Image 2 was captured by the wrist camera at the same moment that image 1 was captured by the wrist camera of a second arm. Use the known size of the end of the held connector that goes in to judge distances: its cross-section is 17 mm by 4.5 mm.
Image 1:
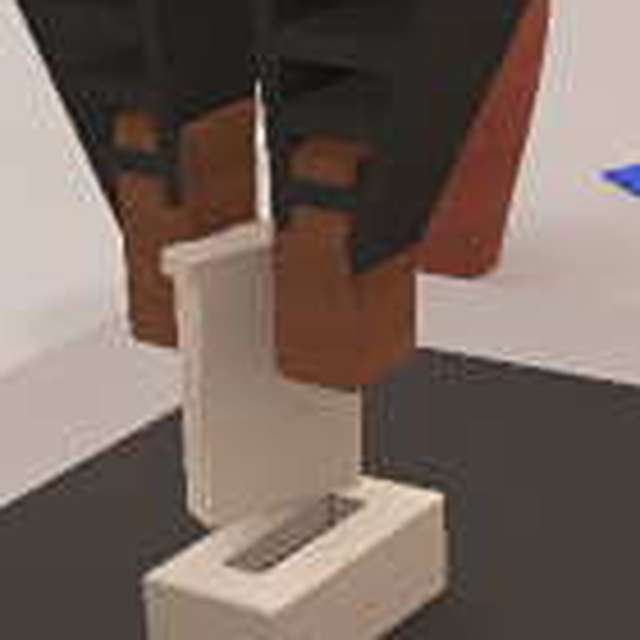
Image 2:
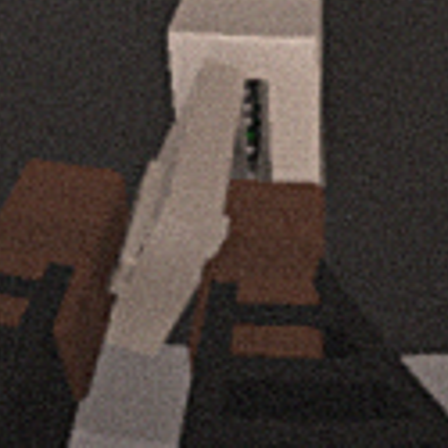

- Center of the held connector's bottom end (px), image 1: x=276, y=498
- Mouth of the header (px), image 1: x=296, y=532
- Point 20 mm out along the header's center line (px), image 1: x=283, y=322
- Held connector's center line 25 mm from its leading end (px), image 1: x=267, y=233
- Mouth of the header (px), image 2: x=247, y=143
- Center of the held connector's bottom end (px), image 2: x=198, y=122
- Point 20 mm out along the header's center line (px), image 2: x=219, y=273
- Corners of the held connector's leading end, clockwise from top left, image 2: x=205, y=55, x=247, y=71, x=192, y=182, x=152, y=168
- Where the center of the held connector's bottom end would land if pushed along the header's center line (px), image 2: x=199, y=116
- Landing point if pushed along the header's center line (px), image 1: x=276, y=509

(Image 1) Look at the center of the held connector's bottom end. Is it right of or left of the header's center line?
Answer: Left

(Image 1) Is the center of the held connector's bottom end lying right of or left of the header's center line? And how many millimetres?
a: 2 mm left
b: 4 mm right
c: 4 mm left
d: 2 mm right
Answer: a

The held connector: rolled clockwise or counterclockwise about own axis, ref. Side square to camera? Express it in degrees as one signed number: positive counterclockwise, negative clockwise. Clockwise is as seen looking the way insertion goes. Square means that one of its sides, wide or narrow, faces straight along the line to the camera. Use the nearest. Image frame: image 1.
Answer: 29

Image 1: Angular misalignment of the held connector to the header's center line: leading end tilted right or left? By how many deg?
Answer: Left, 2°

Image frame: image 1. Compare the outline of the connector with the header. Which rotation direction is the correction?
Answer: Counterclockwise

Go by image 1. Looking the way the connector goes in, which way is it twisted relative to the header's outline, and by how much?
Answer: Clockwise, 23°

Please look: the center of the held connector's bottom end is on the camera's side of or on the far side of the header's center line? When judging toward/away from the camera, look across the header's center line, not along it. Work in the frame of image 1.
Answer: Far side

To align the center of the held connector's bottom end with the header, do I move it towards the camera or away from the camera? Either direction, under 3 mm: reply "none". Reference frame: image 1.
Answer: Towards

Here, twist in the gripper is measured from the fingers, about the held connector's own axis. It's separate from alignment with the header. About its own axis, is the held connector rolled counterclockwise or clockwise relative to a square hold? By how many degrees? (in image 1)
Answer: Clockwise, 23°
